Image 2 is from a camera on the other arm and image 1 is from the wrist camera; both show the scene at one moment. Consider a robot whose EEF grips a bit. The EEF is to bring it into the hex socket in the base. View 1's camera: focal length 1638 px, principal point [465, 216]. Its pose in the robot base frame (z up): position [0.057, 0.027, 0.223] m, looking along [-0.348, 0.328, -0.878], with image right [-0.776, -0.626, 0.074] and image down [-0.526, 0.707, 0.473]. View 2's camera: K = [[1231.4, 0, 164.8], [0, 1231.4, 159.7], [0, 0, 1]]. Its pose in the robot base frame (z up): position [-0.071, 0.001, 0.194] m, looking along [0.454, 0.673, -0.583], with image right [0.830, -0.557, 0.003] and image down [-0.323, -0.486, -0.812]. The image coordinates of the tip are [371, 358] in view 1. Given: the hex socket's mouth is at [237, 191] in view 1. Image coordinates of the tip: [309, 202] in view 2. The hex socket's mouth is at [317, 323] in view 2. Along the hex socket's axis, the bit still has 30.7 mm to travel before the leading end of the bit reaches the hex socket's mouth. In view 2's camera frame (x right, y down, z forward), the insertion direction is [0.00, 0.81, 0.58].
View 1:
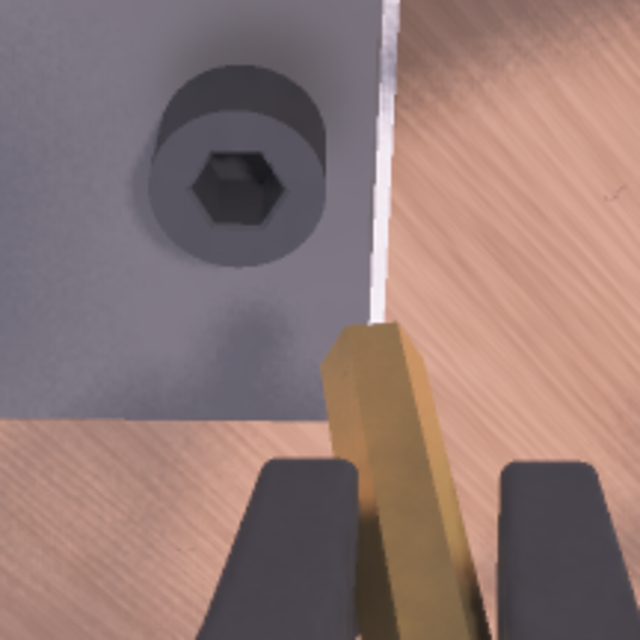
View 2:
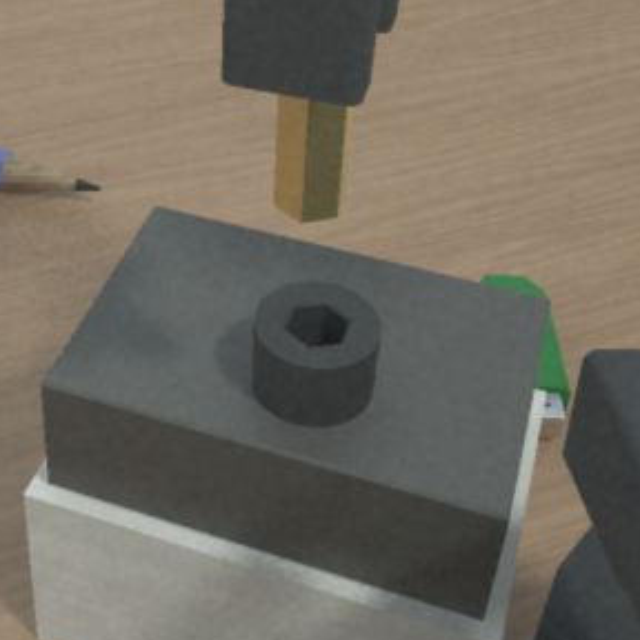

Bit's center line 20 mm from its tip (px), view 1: [399, 503]
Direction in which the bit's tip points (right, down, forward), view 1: [-0.16, -0.47, 0.87]
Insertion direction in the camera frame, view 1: [-0.07, -0.47, 0.88]
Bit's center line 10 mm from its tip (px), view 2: [313, 137]
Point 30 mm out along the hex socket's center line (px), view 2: [335, 149]
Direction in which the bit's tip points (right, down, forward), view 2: [0.02, 0.76, 0.65]
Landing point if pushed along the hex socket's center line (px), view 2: [292, 385]
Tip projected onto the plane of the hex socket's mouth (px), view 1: [364, 193]

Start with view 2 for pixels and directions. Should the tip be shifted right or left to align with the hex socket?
Right

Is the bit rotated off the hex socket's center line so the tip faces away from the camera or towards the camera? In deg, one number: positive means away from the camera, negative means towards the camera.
+4.7

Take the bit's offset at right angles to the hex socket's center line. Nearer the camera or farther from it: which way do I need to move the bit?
Farther from it.
